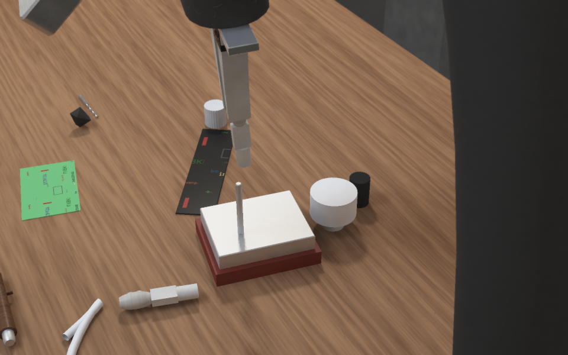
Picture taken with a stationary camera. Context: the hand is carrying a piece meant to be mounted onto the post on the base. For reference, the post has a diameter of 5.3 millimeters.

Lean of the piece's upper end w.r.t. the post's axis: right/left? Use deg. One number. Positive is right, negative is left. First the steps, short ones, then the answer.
Bottom at (244, 163)
30 mm back along its center line: (240, 132)
If it were straight, that would be at (242, 132)
The difference has a component of 2.4 px left
At about 1.28 px/mm, that's 2.4 / 1.28 = 1.9 mm
Its upper end leans asin(1.9 / 30) = 4° that way, so its bottom points right
So: -4
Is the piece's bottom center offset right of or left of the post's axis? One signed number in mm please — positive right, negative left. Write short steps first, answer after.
Bottom at (244, 163), post at (238, 183)
Gap along the axis ≈ 21.5 mm
Pushed straight on, it lands at (245, 184)
Its miss has a component of 6.6 px right
Scale that way ≈ 1.22 px/mm
Offset = 6.6 / 1.22 = 5.4 mm
So: 5.4
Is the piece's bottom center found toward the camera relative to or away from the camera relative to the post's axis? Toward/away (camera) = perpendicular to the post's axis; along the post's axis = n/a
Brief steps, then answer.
Bottom at (244, 163), post at (238, 183)
Gap along the axis ≈ 21.5 mm
Pushed straight on, it lands at (245, 184)
Its miss has a component of 1.6 px toward the camera
Scale that way ≈ 0.73 px/mm
Offset = 1.6 / 0.73 = 2.2 mm
So: toward
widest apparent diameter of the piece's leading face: 15 px
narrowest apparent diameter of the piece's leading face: 9 px
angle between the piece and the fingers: 0°
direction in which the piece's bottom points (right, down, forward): [0.07, 0.79, 0.61]
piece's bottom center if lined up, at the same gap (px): (237, 162)
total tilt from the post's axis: 4°
